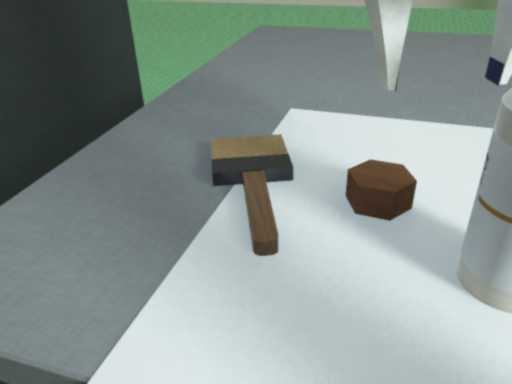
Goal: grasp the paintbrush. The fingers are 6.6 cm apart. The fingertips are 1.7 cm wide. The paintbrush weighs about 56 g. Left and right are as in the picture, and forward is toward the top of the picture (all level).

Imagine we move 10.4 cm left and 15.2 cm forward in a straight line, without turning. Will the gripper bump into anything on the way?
No.
